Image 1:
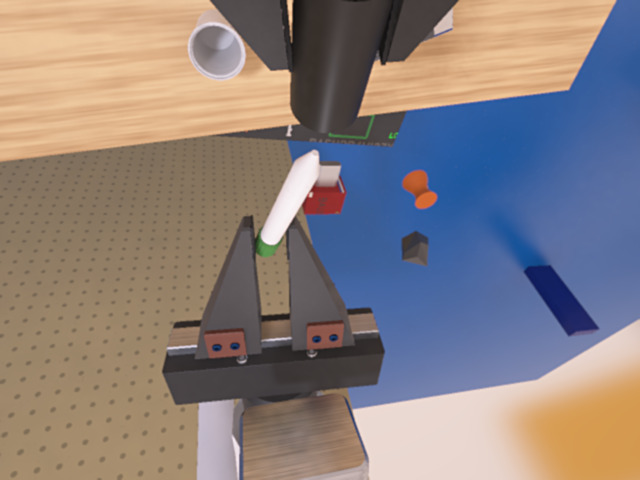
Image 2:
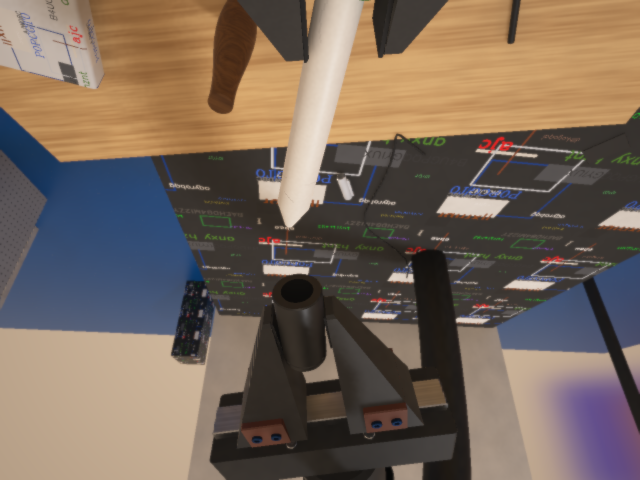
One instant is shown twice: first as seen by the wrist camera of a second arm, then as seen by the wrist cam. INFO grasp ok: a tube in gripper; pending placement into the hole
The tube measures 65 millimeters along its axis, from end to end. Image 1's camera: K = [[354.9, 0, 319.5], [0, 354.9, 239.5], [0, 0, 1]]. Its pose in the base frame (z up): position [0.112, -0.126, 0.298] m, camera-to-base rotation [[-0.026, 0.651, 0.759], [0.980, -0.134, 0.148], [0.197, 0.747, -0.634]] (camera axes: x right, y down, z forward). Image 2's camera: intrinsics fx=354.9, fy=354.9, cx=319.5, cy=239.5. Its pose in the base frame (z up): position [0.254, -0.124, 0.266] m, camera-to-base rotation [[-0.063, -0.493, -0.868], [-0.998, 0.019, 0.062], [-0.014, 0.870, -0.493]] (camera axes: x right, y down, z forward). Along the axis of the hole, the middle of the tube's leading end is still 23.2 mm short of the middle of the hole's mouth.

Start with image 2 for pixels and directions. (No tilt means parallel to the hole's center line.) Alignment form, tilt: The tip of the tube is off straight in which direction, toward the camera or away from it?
The tip is off straight by 8° away from the camera.
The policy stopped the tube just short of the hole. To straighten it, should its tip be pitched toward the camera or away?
Its tip should be pitched toward the camera.
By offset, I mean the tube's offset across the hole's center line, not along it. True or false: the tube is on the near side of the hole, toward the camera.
False
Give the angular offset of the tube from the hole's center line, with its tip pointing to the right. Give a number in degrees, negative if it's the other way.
-15
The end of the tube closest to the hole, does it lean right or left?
It leans left.
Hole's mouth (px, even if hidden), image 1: [324, 104]
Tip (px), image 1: [315, 153]
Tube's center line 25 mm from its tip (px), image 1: [290, 198]
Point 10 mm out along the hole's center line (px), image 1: [320, 132]
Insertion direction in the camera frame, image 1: [0.10, -0.33, -0.94]
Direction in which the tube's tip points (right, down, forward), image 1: [0.35, -0.43, -0.83]
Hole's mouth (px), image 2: [297, 290]
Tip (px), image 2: [288, 224]
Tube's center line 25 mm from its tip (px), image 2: [307, 143]
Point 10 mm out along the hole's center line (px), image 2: [293, 266]
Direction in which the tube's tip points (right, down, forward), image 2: [-0.22, 0.70, 0.68]
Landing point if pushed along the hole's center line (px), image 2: [296, 284]
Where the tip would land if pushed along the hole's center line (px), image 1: [323, 95]
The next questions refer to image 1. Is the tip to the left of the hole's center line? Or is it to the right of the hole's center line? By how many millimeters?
0.5 mm left
